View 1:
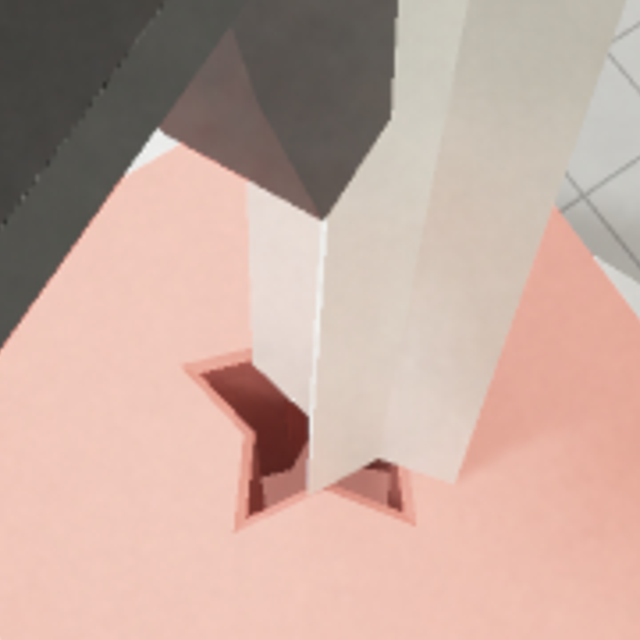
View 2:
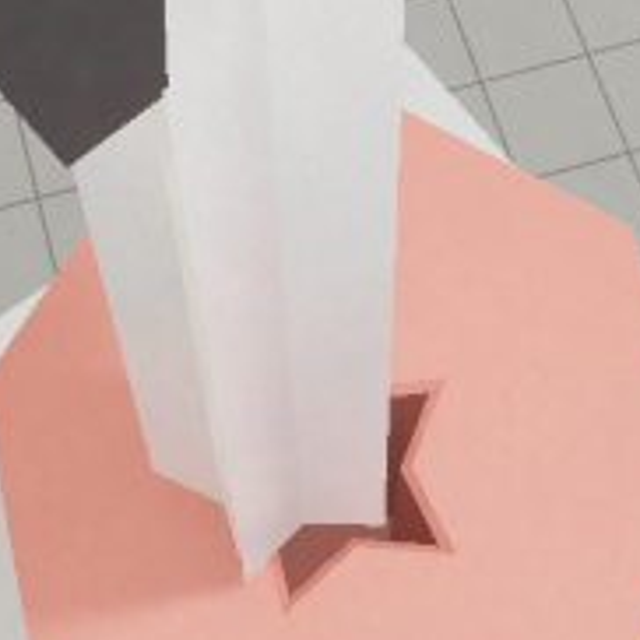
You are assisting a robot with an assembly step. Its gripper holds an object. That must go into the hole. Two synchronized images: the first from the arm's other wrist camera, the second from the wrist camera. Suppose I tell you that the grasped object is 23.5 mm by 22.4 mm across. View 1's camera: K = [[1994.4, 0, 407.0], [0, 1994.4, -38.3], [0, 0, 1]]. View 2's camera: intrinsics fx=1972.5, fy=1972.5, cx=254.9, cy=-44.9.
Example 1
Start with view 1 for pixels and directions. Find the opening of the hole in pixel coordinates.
[322, 406]
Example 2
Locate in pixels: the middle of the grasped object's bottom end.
[371, 390]
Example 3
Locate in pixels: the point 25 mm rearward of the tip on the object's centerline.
[384, 316]
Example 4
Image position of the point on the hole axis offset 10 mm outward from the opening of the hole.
[321, 376]
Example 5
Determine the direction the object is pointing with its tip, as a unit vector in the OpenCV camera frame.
[-0.06, 0.46, 0.89]
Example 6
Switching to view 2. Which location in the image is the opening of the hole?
[327, 466]
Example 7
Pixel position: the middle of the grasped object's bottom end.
[276, 460]
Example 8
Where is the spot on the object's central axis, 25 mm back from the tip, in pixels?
[267, 368]
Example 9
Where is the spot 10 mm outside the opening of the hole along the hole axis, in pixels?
[329, 435]
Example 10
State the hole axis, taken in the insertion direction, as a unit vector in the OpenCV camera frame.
[0.02, 0.51, 0.86]
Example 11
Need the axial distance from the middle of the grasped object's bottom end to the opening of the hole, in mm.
1 mm
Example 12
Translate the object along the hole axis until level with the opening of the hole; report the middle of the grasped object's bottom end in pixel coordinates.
[276, 462]
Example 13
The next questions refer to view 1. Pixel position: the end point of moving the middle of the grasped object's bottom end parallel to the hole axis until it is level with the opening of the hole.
[371, 392]
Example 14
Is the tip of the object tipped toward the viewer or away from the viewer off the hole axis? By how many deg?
away, 1°
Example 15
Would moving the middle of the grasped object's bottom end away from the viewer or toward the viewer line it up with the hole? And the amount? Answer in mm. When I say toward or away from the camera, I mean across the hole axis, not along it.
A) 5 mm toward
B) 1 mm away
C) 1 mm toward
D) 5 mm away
C
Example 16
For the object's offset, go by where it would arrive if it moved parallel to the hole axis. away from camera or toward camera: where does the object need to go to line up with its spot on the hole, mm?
toward camera, 1 mm
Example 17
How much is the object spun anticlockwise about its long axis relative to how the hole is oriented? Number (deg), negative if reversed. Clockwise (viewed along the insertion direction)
3
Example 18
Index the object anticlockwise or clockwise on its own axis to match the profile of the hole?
clockwise
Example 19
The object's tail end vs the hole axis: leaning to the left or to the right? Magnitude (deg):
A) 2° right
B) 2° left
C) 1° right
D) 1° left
A
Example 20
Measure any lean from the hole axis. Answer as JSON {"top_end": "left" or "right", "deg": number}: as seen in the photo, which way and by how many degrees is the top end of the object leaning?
{"top_end": "right", "deg": 2}
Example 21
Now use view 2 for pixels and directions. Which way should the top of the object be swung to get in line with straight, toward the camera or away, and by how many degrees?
Toward the camera, 2°
